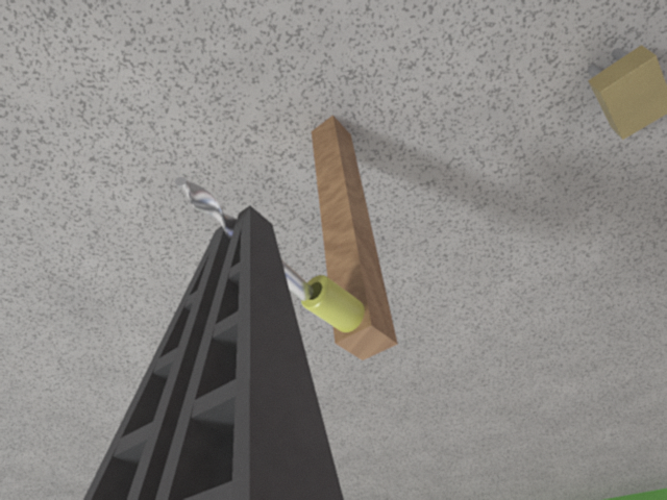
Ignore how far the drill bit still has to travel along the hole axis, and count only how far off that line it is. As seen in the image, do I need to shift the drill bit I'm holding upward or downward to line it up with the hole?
upward
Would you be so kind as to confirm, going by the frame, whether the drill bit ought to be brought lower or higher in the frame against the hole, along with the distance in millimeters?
Higher, 2.1 mm
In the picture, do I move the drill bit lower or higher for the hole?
Move it higher in the picture.
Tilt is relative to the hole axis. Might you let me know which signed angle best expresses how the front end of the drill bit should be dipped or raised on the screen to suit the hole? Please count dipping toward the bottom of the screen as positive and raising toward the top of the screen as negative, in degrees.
-5°
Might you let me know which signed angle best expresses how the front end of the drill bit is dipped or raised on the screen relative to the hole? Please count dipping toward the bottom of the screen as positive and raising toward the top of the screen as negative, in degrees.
+5°
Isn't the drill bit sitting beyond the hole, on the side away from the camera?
Yes
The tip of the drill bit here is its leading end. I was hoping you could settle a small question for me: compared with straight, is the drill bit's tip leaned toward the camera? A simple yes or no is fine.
No
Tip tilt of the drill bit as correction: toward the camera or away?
As correction, the tip should be tilted 8° toward the camera.
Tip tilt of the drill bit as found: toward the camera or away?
As found, the tip is tilted 8° away from the camera.
